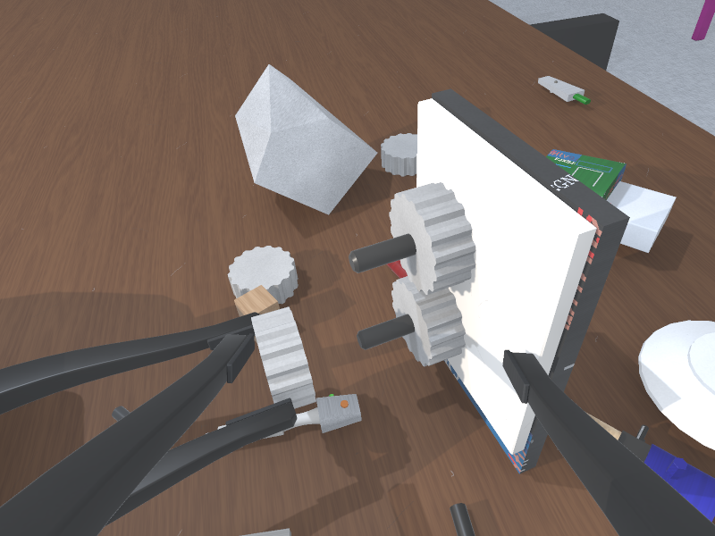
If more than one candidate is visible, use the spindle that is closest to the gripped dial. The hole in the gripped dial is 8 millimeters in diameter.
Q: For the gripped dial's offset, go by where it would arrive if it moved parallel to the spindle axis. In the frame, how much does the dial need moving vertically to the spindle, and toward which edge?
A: 2.8 mm, toward the bottom edge

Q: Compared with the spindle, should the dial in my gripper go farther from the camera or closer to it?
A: It should go farther from the camera.

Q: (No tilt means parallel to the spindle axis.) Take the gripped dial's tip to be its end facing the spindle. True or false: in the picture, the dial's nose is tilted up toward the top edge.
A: False

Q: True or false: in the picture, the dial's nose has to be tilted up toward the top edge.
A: True
